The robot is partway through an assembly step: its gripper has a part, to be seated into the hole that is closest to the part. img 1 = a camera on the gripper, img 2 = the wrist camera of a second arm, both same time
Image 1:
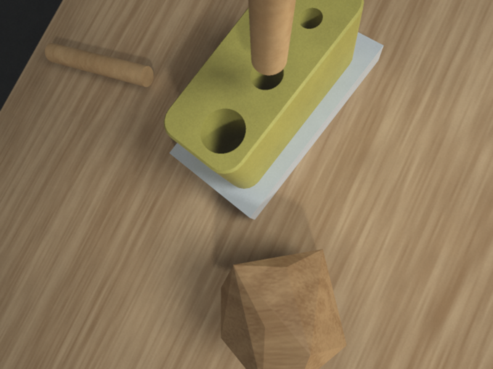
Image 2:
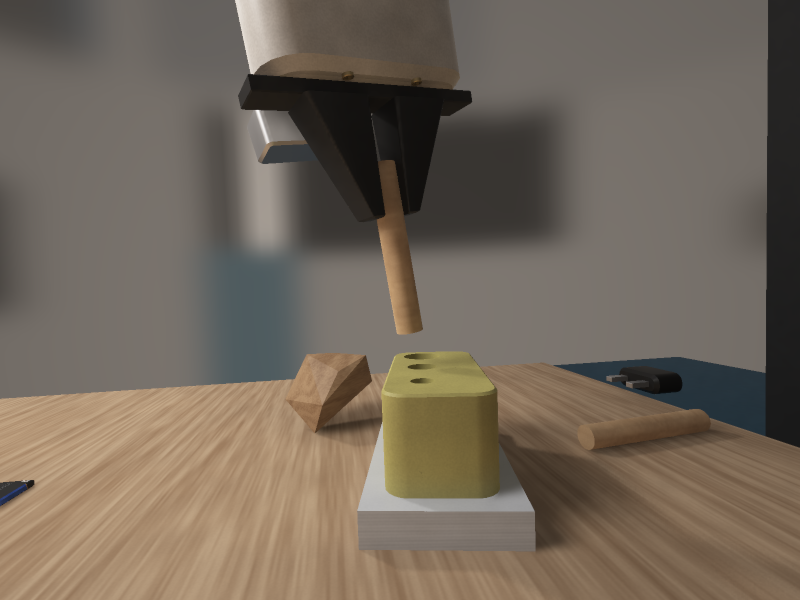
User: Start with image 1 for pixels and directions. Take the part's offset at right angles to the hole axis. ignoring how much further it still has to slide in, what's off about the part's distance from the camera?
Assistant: it's too close
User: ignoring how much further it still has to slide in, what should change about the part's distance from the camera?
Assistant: make it farther
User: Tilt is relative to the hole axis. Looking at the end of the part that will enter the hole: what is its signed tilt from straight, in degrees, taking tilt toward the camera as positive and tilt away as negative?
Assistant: -2°
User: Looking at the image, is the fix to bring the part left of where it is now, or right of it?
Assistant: The fix is to bring it left.
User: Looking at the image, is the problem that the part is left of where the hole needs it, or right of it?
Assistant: It's right of it.
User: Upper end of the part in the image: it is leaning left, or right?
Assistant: right
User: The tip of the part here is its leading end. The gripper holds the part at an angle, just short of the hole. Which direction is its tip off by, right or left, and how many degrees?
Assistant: Left, 9 degrees
